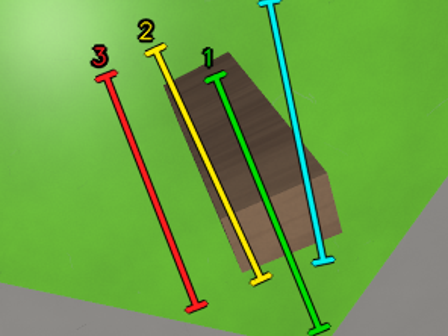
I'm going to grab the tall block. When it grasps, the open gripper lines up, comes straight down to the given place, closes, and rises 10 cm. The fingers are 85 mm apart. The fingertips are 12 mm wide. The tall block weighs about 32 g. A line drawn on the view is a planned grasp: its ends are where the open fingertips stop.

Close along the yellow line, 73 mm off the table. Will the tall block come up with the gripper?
Yes.
